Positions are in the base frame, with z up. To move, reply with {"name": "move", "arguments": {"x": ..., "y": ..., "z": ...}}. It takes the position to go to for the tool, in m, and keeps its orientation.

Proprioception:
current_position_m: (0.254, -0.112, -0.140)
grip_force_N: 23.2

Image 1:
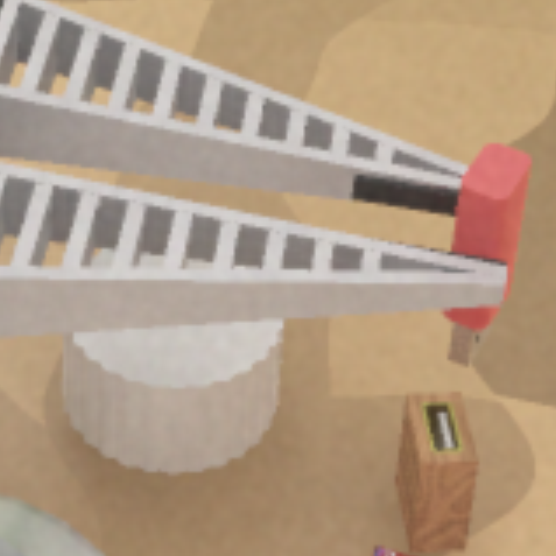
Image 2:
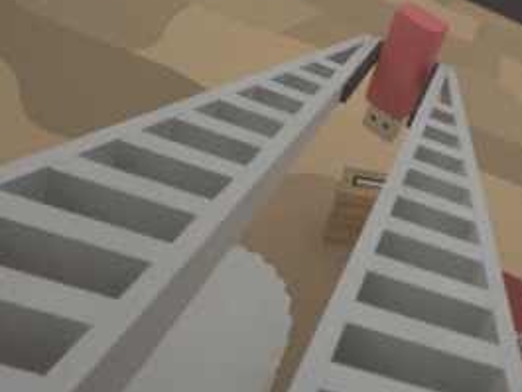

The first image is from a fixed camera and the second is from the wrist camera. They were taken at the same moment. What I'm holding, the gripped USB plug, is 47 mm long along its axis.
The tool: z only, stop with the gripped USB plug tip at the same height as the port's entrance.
{"name": "move", "arguments": {"x": 0.254, "y": -0.112, "z": -0.159}}
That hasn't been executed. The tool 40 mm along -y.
{"name": "move", "arguments": {"x": 0.254, "y": -0.152, "z": -0.140}}
